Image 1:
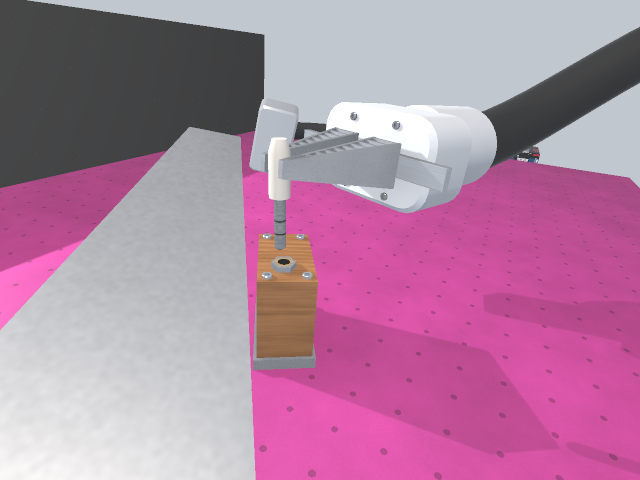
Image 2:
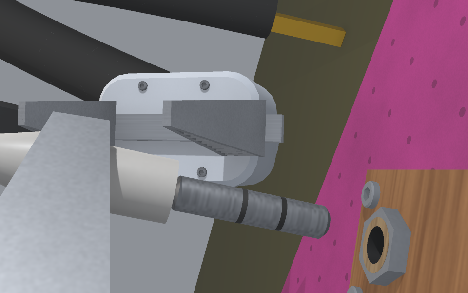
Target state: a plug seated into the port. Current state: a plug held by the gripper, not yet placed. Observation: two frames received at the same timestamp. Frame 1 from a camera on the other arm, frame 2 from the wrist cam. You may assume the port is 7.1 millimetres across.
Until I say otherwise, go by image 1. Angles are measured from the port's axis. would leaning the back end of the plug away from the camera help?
no

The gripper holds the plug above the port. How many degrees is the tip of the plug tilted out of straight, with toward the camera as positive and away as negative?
+2°

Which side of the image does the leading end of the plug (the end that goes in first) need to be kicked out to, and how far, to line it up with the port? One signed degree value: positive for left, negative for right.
2°

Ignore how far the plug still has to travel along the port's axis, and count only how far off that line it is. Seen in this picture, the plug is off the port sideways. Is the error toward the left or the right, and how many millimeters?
Toward the left, 2.3 mm

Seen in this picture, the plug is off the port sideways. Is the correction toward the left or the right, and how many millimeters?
Toward the right, 2.3 mm

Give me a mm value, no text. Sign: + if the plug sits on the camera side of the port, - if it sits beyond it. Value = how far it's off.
2.0
